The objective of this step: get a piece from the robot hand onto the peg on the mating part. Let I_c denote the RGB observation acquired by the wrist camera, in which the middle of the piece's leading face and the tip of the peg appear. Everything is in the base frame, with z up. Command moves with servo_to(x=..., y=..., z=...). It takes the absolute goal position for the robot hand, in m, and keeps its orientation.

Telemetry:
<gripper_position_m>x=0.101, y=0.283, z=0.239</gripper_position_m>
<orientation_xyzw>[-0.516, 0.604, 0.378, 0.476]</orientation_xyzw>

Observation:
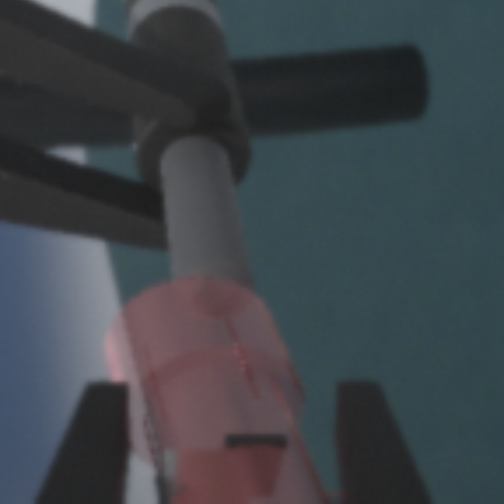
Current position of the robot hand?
x=0.101, y=0.283, z=0.239
